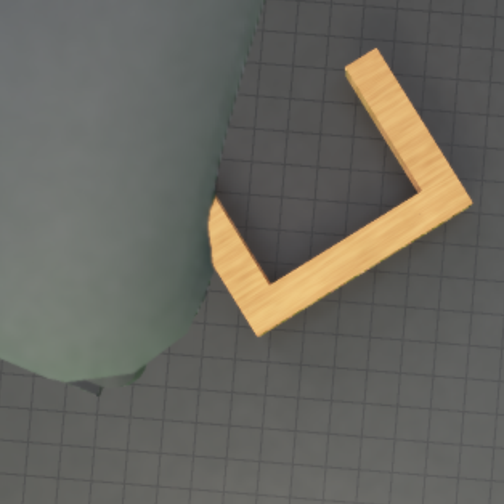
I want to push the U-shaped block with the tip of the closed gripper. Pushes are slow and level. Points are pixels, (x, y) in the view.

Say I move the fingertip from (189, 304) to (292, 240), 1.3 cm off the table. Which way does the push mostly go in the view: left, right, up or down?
right

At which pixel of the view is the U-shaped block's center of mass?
(330, 214)

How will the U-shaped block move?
It slides along with almost no turn.
